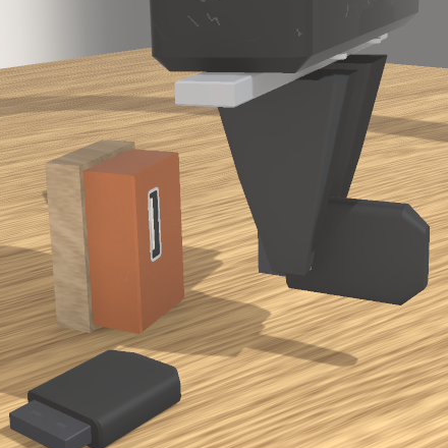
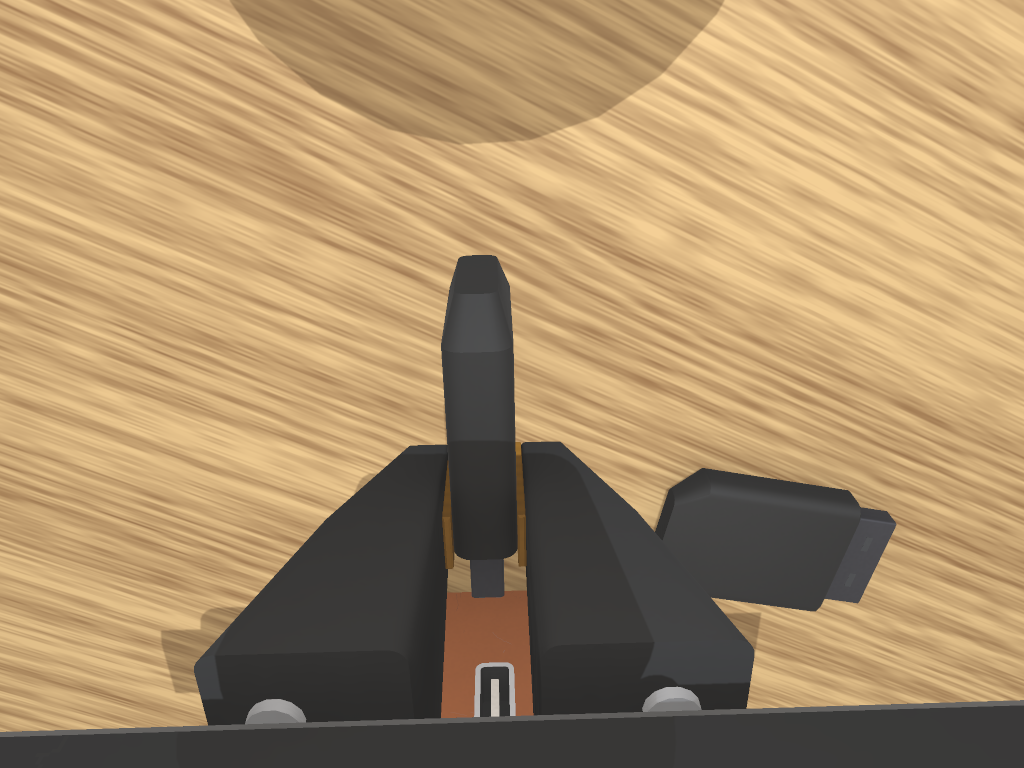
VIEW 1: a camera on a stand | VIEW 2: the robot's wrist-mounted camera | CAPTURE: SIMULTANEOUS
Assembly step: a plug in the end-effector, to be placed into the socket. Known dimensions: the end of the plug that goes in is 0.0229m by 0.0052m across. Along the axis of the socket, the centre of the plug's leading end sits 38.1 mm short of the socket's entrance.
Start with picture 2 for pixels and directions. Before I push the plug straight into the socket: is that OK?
Yes. It's lined up and straight, so guide it straight in.
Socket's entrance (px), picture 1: (154, 224)
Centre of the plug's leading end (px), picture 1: (260, 236)
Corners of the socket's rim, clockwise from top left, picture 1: (149, 193), (157, 189), (160, 253), (152, 259)
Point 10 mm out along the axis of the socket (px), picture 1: (181, 227)
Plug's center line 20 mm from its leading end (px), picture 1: (323, 244)
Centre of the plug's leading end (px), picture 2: (488, 553)
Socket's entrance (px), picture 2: (494, 712)
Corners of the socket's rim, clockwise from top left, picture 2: (480, 667), (508, 666), (511, 764), (479, 765)
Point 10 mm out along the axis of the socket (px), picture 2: (493, 674)
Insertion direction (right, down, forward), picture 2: [0.02, 0.90, 0.43]
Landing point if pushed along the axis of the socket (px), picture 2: (495, 713)
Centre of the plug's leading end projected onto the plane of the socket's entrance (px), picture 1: (154, 223)

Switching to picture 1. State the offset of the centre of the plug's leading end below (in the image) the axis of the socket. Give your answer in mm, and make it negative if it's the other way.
-0.2

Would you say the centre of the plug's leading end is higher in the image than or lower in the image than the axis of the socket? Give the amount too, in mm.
0.2 mm higher
